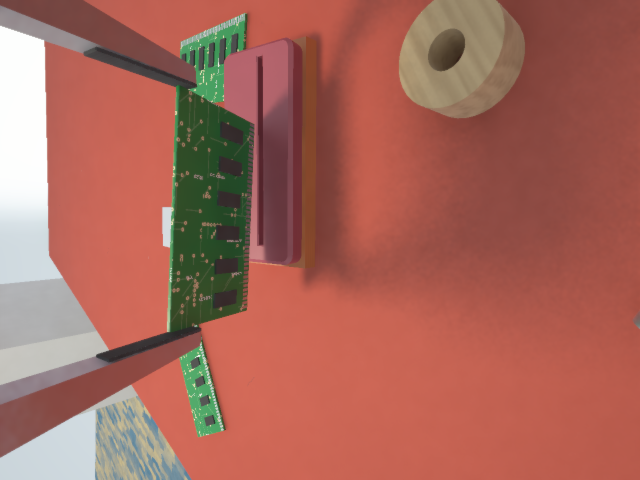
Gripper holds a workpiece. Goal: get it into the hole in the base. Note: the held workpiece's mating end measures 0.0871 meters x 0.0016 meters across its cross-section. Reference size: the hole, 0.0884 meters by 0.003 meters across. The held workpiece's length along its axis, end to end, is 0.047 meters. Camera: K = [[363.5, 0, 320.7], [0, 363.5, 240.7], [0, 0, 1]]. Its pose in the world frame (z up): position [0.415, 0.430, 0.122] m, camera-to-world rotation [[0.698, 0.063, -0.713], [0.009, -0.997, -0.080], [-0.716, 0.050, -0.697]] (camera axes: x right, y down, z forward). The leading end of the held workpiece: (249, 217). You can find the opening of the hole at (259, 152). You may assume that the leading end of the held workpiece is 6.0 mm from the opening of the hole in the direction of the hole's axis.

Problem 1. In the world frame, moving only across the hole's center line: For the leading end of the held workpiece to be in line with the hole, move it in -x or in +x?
+x
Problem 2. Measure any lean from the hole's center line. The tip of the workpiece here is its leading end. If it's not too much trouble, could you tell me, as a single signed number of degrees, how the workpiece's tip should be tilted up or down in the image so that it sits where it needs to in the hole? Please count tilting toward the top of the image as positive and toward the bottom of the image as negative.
+5°
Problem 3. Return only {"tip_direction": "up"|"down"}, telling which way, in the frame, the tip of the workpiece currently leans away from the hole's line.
{"tip_direction": "down"}
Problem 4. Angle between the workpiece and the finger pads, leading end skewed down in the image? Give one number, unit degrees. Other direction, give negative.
+4
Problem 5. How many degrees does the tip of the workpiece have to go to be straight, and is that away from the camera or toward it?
7°, toward the camera
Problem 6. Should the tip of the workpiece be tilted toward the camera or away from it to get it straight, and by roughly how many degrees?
Toward the camera, 7°
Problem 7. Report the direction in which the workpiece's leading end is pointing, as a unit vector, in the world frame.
[-0.37, -0.07, -0.93]
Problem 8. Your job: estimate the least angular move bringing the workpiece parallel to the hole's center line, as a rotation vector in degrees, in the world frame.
[4, -8, -1]
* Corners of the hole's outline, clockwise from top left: (257, 58), (261, 56), (262, 243), (258, 243)
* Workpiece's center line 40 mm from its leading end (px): (186, 210)
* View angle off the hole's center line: 42°
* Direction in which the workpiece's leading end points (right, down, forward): [0.40, 0.01, 0.92]
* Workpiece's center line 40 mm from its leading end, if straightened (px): (176, 218)
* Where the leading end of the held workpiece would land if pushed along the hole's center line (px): (258, 217)
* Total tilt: 9°
